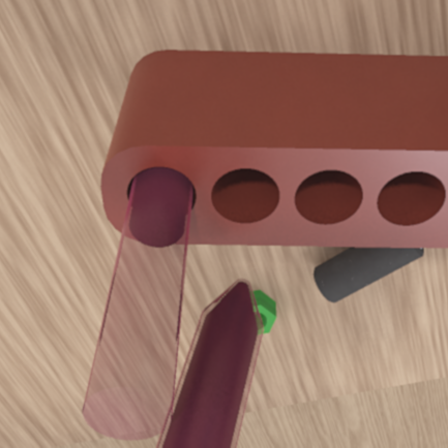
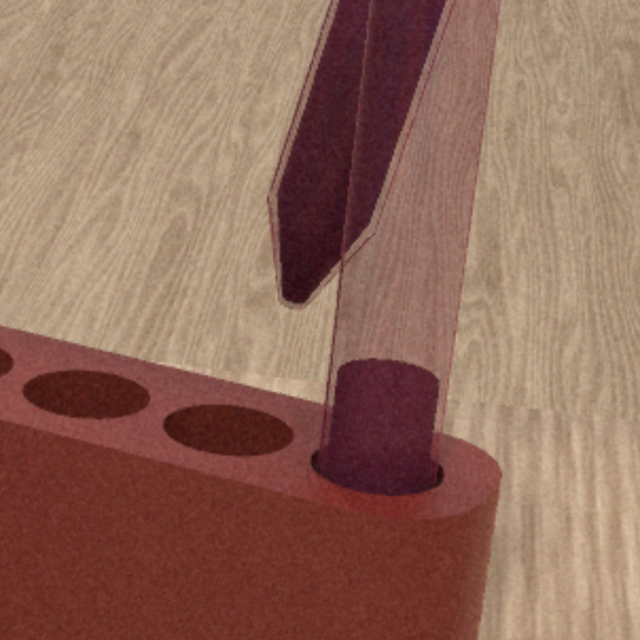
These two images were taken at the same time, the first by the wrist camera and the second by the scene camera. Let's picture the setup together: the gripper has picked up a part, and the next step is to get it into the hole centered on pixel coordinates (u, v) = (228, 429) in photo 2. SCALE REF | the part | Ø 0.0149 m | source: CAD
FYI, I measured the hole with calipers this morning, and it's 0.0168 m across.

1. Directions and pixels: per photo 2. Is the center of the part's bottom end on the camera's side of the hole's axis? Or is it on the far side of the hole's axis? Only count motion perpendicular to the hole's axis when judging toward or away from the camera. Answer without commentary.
Far side
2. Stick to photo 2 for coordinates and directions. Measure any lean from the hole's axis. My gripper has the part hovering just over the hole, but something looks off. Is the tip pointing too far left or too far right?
Too far left.
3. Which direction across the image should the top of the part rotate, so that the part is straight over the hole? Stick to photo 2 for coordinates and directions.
Left
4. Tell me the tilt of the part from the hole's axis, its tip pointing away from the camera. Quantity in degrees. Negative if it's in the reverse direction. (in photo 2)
3
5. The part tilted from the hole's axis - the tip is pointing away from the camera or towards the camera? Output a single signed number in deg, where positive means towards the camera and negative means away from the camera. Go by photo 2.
-3
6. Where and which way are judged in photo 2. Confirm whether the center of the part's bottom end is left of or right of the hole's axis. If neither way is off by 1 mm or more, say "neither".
Right
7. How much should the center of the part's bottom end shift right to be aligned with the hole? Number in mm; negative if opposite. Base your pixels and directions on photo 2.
-6
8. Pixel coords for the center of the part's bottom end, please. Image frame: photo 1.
(243, 283)
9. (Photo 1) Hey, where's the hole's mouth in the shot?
(245, 196)
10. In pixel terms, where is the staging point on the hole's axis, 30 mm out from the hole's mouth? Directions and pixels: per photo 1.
(246, 283)
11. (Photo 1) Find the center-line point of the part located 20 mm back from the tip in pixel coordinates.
(225, 346)
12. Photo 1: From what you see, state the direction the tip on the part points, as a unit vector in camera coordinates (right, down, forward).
[0.19, -0.60, 0.78]
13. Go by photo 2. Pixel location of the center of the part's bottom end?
(291, 303)
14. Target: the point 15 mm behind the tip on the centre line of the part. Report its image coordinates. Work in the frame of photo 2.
(325, 201)
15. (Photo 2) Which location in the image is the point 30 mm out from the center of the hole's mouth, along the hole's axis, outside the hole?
(250, 205)
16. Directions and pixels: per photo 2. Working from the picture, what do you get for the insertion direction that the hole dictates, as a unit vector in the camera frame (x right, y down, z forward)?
[-0.07, 0.92, 0.39]
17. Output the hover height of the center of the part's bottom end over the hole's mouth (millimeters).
12
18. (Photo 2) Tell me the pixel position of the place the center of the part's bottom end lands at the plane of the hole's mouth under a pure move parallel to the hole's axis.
(282, 387)
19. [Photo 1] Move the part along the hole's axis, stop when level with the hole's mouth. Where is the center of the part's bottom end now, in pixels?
(242, 251)
